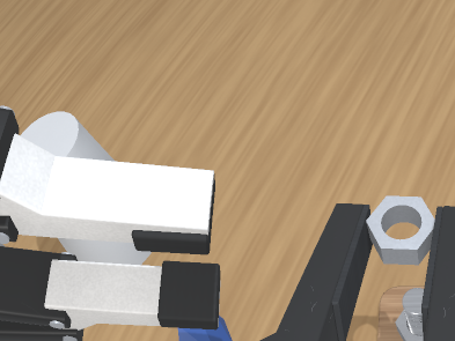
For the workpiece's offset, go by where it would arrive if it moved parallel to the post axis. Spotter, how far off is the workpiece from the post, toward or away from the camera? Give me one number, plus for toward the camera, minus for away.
+1.2 mm
